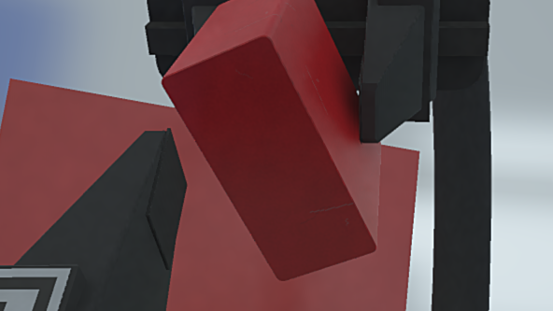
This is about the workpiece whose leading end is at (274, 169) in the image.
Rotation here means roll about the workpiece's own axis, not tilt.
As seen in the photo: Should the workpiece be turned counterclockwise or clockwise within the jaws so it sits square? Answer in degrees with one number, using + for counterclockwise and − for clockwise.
-23

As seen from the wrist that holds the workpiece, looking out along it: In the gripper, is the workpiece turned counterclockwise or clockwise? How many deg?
23 degrees clockwise
